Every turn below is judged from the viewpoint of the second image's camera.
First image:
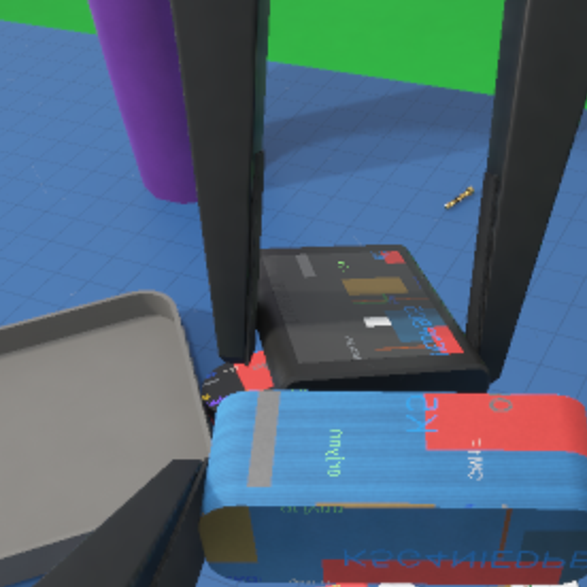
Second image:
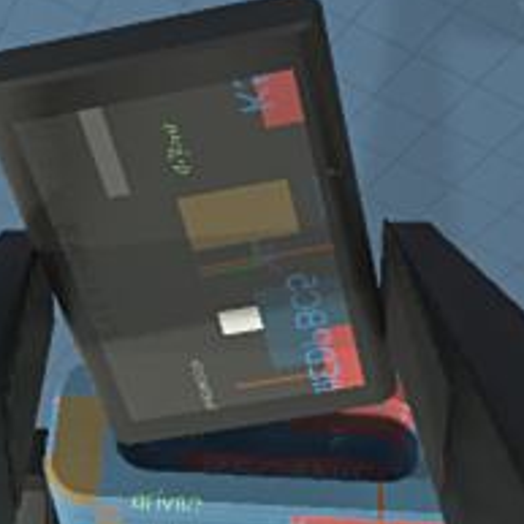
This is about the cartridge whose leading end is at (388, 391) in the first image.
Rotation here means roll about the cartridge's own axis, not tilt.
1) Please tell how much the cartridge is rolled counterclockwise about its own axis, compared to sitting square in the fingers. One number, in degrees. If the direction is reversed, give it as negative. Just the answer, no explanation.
-2
